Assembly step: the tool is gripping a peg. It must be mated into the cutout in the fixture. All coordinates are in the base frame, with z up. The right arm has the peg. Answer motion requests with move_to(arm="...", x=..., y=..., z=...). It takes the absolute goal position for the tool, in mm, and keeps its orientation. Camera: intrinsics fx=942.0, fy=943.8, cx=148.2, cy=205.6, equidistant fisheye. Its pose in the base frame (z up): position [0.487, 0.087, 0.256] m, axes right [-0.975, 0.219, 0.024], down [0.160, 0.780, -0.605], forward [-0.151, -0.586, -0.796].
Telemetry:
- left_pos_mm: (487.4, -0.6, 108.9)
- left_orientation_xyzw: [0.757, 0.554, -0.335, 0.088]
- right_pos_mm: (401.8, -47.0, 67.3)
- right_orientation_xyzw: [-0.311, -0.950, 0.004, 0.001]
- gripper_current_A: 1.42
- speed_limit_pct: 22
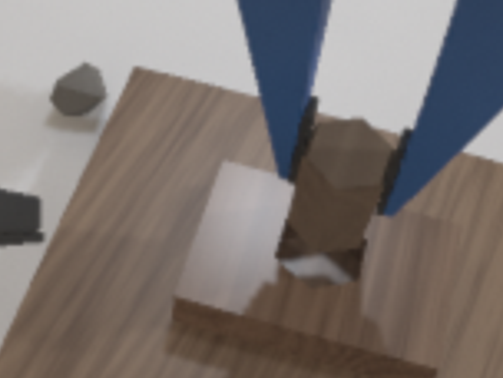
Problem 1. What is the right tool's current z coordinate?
67.3 mm
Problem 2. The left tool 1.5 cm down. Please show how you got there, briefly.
Now at (487.4, -0.6, 108.9)
Move by (0.0, 0.0, -15.0)
x: 487.4 + 0.0 = 487.4
y: -0.6 + 0.0 = -0.6
z: 108.9 - 15.0 = 93.9
Final answer: move_to(arm="left", x=487.4, y=-0.6, z=93.9)
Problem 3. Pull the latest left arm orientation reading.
[0.757, 0.554, -0.335, 0.088]
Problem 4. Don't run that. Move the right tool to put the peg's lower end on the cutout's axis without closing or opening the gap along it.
move_to(arm="right", x=403.9, y=-42.7, z=67.3)
